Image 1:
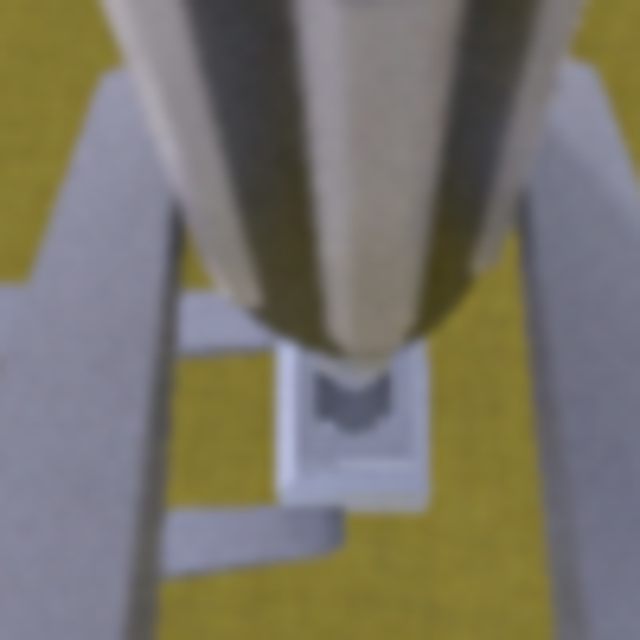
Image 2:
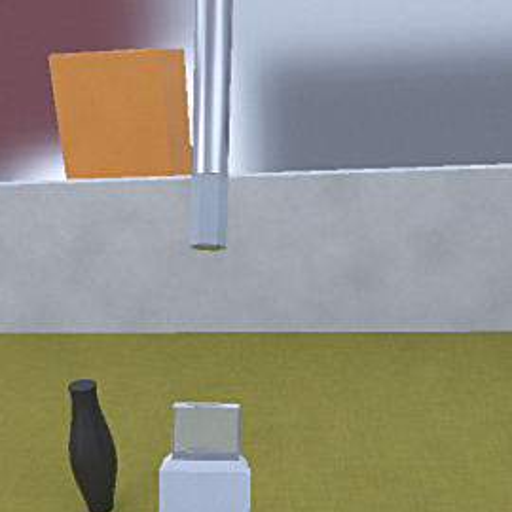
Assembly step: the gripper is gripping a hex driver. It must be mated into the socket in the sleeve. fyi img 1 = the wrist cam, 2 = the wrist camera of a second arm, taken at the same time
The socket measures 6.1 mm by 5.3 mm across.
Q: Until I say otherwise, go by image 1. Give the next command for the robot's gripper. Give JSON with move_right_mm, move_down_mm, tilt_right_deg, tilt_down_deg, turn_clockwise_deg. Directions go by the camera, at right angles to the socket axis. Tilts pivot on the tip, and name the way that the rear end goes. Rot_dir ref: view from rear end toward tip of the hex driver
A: {"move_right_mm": -0.1, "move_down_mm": 0.2, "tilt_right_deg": 0, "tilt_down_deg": 0, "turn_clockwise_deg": 0}
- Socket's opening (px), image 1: (352, 393)
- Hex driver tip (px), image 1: (354, 350)
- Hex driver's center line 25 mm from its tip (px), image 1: (353, 292)
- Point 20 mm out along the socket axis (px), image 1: (352, 358)
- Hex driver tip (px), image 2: (208, 248)
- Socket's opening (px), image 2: (206, 405)
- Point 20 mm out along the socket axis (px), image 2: (209, 263)
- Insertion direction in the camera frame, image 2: [-0.02, 1.00, 0.03]
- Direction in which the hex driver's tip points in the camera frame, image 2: [-0.03, 1.00, 0.04]
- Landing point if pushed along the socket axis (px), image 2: (204, 405)
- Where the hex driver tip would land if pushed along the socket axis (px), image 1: (354, 390)
